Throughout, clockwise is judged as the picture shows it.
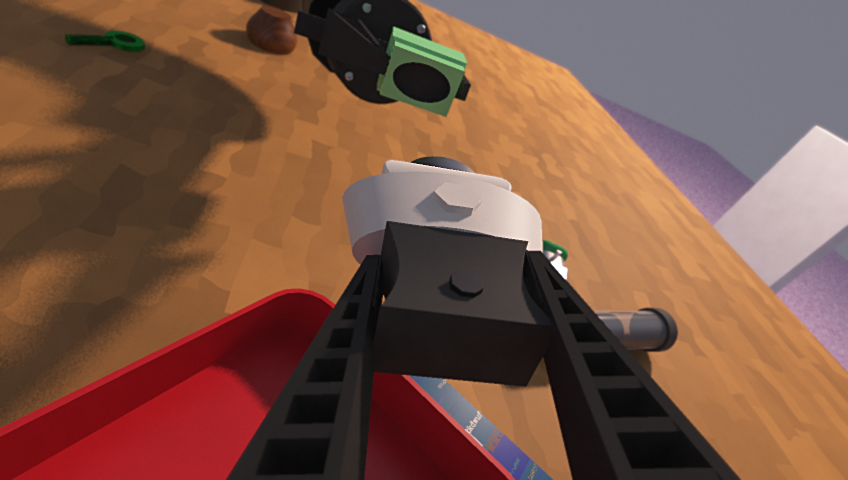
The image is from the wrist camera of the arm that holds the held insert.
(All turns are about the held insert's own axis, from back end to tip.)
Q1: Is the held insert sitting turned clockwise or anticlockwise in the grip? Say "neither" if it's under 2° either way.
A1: Clockwise
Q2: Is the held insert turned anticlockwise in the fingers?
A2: No
